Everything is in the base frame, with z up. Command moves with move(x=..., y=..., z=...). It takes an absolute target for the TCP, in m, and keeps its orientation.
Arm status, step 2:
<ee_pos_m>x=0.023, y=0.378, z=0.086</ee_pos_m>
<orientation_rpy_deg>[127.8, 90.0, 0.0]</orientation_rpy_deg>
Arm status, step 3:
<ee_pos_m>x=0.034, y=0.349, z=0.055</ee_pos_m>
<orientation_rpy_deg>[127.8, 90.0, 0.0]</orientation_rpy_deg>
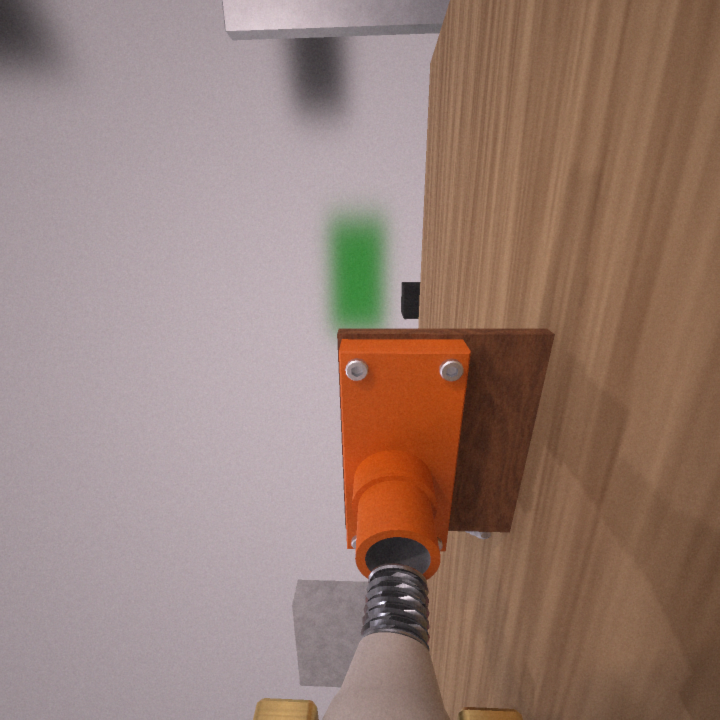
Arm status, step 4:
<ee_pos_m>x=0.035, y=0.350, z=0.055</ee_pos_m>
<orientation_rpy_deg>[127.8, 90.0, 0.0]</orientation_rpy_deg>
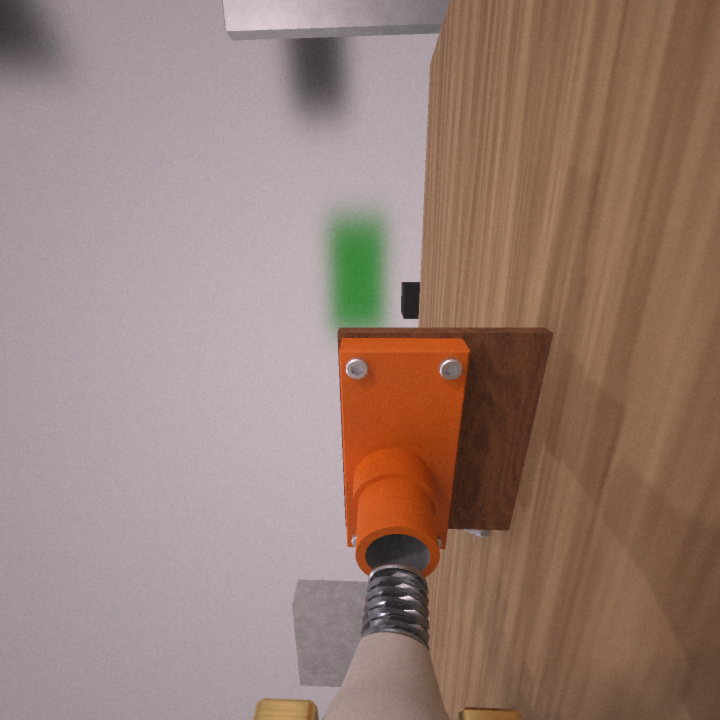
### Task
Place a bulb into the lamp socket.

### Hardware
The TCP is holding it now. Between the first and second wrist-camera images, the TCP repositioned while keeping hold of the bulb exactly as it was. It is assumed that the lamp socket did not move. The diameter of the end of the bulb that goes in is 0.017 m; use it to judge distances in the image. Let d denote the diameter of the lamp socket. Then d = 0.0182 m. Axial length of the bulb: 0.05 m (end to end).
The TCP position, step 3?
x=0.034, y=0.349, z=0.055
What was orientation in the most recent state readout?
[127.8, 90.0, 0.0]
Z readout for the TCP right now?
0.055
